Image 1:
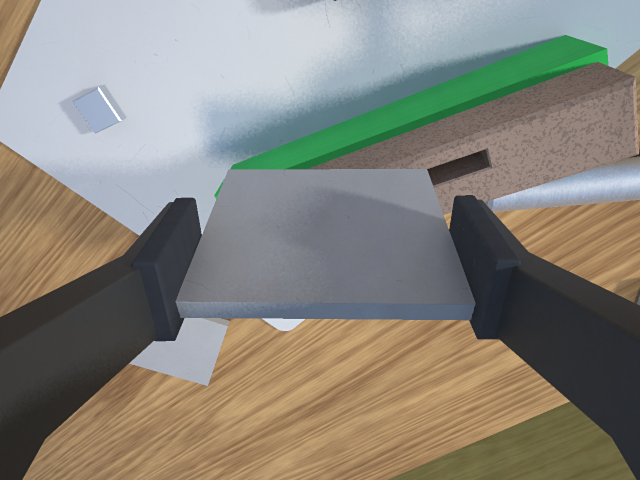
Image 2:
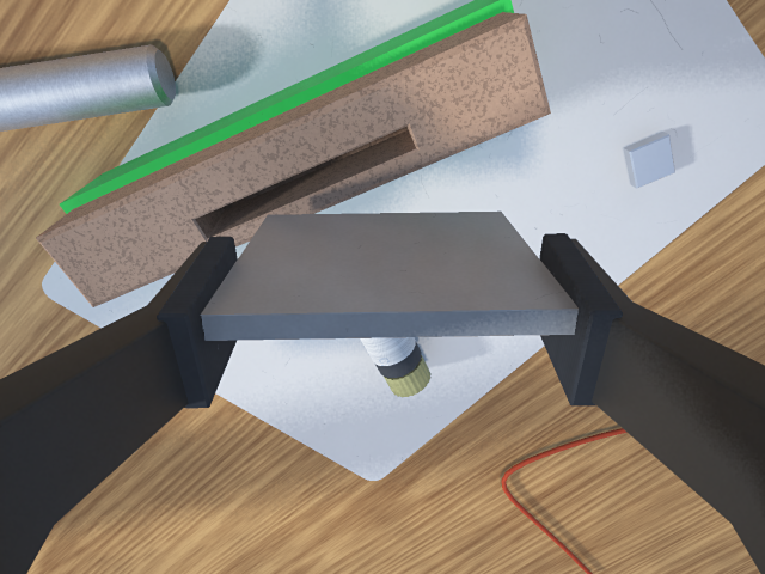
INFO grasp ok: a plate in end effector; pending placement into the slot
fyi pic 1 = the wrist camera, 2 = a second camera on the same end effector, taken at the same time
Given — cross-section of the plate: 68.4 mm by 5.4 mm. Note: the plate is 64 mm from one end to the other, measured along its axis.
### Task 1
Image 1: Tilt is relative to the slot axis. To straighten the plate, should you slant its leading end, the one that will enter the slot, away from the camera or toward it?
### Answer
away
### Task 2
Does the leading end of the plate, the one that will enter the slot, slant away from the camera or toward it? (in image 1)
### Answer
toward
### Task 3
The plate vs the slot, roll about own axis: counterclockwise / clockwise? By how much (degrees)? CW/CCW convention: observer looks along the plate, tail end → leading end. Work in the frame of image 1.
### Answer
clockwise, 22°
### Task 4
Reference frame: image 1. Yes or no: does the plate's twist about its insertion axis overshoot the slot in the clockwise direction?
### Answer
Yes
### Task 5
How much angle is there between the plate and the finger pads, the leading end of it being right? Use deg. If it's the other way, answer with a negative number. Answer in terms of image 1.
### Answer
1
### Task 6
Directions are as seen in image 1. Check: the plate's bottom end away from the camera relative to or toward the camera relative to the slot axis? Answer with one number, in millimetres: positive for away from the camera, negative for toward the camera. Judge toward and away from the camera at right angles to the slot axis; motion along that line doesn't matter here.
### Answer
-10.8
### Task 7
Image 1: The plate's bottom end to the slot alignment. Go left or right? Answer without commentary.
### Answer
right
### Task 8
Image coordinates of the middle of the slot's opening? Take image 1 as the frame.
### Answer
(392, 191)
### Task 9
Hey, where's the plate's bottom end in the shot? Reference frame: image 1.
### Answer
(327, 175)
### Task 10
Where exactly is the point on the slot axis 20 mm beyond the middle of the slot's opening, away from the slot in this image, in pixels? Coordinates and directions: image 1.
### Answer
(396, 217)
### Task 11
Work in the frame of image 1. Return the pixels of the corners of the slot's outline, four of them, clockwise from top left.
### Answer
(302, 212), (486, 149), (490, 167), (309, 227)
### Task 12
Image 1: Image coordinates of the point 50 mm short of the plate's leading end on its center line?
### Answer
(325, 270)
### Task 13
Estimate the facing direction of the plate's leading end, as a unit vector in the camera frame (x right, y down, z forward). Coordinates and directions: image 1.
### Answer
[0.02, -0.61, 0.80]
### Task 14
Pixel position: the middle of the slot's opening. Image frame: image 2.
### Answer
(303, 185)
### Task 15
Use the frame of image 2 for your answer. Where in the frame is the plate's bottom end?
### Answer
(384, 221)
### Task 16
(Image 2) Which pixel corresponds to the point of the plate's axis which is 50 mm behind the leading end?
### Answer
(388, 292)
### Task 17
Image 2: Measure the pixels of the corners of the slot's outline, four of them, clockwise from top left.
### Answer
(194, 219), (407, 126), (416, 149), (206, 239)
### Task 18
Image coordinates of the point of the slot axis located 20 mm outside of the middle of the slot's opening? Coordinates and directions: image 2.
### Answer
(297, 209)
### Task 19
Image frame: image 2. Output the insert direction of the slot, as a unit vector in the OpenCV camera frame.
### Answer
[-0.05, -0.48, 0.87]
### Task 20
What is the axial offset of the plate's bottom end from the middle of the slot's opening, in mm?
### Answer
7.9 mm
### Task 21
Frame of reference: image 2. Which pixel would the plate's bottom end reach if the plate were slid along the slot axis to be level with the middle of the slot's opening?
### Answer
(383, 212)
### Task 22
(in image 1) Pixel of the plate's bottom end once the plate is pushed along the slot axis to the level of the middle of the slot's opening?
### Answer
(328, 166)
